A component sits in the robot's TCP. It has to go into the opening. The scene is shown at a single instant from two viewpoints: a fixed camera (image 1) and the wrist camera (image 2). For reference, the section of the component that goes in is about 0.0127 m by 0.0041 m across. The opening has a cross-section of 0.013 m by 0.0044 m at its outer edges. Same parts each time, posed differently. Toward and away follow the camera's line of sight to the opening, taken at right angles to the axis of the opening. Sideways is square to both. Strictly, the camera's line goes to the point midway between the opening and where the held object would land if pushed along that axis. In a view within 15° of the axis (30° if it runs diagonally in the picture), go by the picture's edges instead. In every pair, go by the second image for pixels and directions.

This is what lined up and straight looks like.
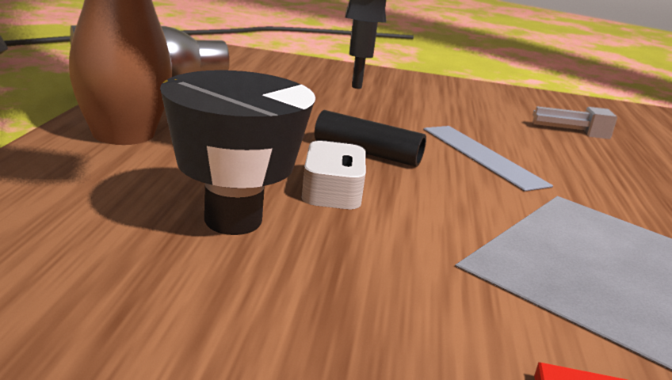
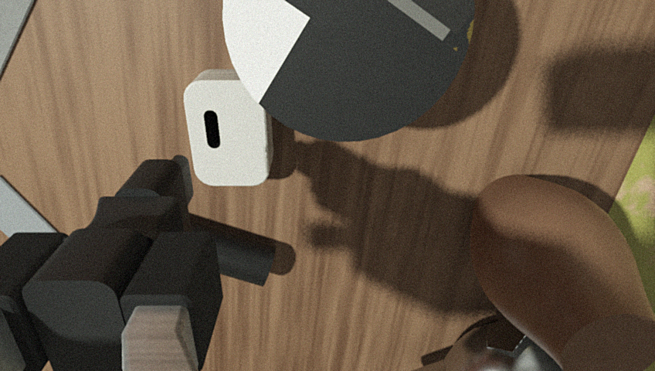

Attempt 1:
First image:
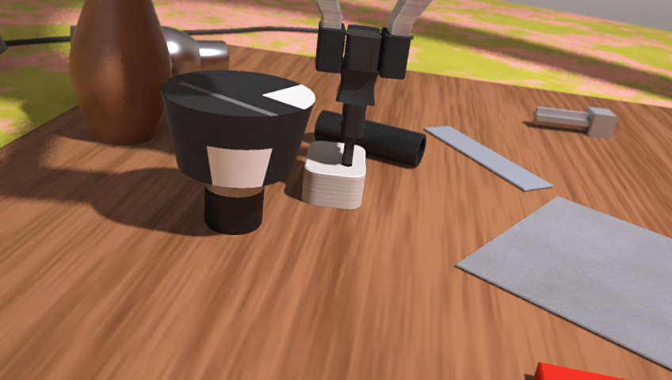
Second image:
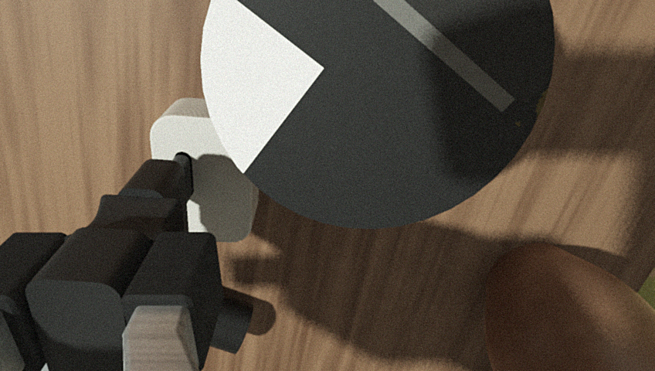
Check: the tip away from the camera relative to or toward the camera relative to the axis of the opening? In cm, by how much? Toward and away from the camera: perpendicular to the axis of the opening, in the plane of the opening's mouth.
0.0 cm
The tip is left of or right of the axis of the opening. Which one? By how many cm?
0.0 cm
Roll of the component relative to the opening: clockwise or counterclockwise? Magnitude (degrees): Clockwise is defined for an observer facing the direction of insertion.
0°
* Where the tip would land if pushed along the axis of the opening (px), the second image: (184, 175)
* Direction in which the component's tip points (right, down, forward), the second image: [-0.01, -0.47, 0.88]

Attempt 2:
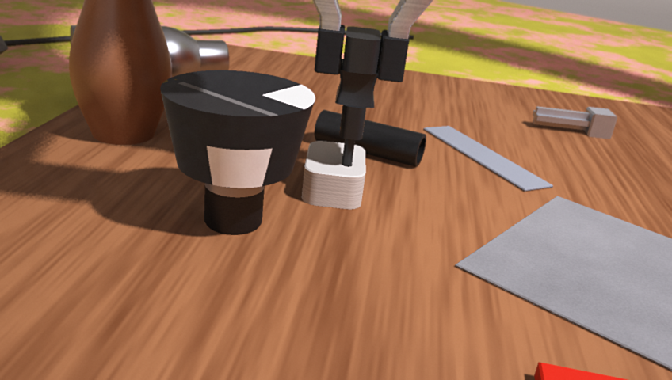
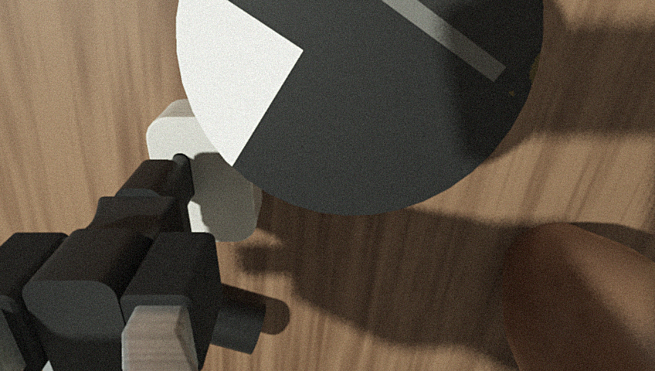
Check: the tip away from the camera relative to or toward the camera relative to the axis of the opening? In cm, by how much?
0.0 cm
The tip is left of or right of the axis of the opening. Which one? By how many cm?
0.0 cm
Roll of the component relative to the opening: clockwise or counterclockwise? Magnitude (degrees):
0°
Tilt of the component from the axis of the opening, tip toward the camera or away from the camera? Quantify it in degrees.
0°
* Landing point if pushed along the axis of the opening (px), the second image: (183, 176)
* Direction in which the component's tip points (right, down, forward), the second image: [-0.01, -0.47, 0.88]
